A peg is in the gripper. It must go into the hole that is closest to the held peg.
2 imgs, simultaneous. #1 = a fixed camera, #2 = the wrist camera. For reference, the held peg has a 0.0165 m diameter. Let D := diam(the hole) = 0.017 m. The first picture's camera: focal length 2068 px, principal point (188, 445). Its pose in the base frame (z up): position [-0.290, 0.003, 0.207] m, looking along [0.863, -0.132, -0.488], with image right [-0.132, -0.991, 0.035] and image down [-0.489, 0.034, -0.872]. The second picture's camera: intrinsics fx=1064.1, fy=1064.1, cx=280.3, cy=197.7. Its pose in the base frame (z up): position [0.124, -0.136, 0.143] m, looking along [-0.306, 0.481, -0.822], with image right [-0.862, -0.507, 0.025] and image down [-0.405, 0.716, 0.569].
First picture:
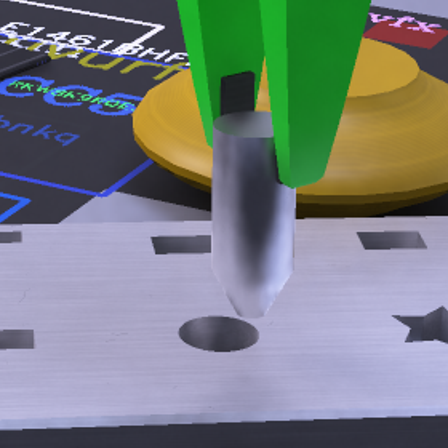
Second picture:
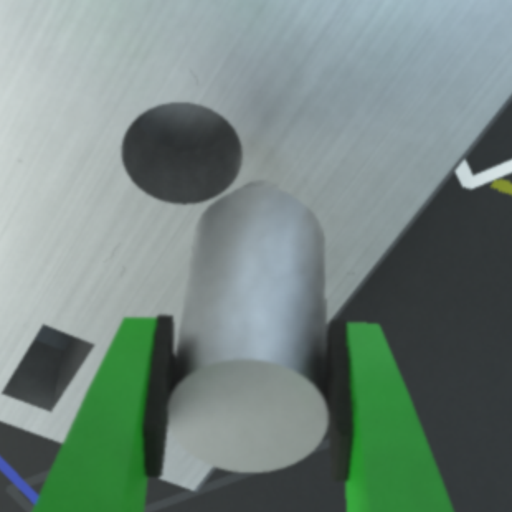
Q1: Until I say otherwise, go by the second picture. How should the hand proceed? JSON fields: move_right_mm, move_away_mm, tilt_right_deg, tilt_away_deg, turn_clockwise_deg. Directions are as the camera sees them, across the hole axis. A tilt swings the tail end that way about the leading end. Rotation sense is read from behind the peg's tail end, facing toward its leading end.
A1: {"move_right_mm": -11.1, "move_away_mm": -0.3, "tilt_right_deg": 3, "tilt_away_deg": 0, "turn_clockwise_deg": 0}
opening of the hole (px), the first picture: (218, 333)
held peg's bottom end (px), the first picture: (251, 312)
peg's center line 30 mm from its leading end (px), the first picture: (254, 171)
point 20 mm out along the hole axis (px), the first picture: (223, 245)
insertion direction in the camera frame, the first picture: [-0.04, 0.87, 0.49]
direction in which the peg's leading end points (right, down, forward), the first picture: [-0.01, 0.89, 0.46]
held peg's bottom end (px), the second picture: (261, 198)
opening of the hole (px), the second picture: (182, 154)
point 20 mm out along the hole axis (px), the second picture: (173, 241)
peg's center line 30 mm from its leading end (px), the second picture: (251, 353)
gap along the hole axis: 9.5 mm
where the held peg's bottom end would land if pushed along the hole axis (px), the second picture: (261, 159)
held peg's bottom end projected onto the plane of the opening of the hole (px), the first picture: (248, 354)
